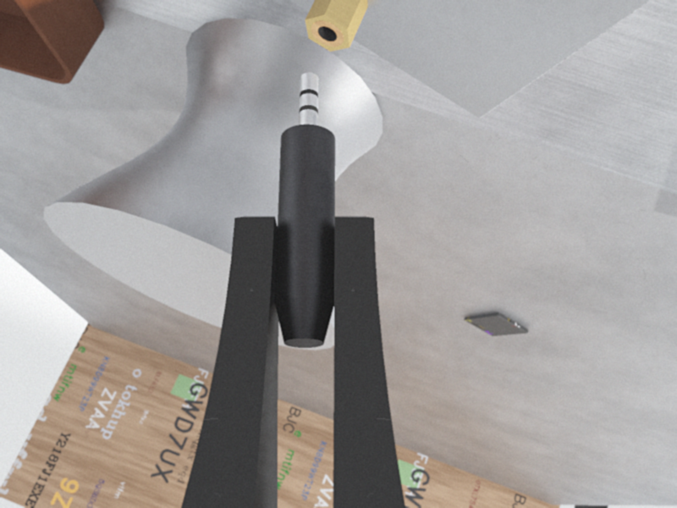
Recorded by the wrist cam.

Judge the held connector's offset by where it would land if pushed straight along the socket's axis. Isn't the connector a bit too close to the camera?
No

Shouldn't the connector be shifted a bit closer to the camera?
Yes

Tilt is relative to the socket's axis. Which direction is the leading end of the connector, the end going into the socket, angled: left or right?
left
